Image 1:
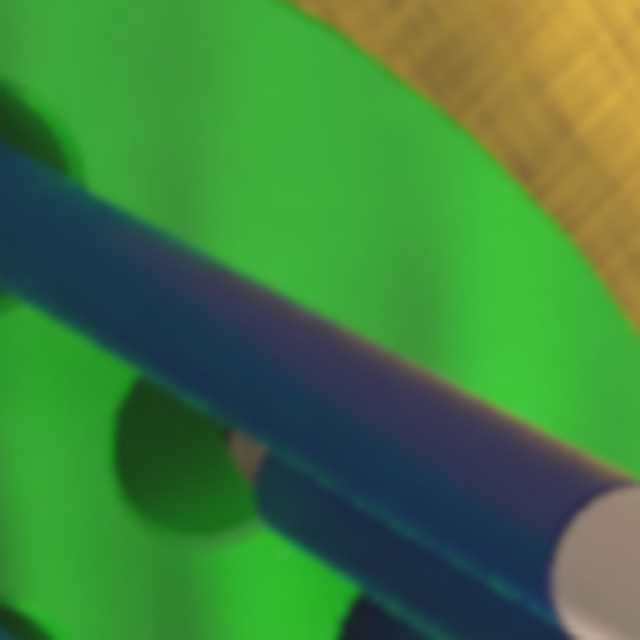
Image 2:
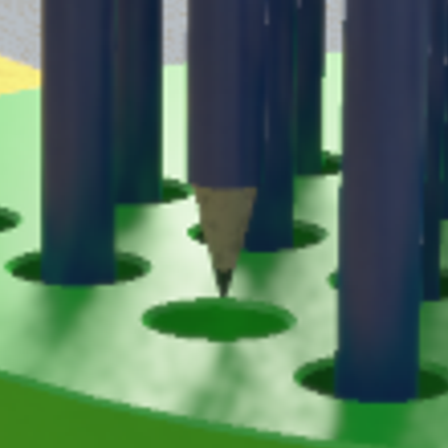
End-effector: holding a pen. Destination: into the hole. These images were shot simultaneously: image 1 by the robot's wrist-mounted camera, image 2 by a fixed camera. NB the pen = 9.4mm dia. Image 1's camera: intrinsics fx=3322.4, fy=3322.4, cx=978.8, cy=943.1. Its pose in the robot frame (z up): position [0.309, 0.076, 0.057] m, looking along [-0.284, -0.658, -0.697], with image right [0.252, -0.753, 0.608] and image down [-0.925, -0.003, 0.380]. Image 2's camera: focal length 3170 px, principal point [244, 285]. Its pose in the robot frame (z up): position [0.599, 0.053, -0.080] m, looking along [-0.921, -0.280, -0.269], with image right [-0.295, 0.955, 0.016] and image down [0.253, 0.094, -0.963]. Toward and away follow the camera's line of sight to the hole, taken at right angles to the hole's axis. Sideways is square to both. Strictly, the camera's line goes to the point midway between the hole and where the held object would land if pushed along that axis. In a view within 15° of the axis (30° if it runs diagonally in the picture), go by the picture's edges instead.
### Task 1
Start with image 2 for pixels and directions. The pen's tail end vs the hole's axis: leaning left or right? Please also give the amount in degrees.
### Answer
0.0°
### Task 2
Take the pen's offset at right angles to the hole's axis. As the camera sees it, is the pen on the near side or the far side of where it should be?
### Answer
the near side
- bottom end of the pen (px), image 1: [225, 433]
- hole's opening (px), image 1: [214, 440]
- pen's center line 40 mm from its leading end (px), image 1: [476, 587]
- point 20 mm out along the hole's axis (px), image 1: [330, 511]
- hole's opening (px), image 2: [218, 319]
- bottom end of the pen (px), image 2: [223, 295]
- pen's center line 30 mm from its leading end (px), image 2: [226, 45]
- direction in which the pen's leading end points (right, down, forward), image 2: [-0.02, 0.96, 0.26]
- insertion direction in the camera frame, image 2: [-0.02, 0.96, 0.27]
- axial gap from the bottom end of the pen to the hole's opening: 3 mm
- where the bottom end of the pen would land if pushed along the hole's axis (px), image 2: [222, 323]
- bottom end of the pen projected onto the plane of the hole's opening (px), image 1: [207, 421]
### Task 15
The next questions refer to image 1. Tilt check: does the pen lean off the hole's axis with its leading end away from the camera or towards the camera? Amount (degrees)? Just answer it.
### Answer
towards, 0.2°
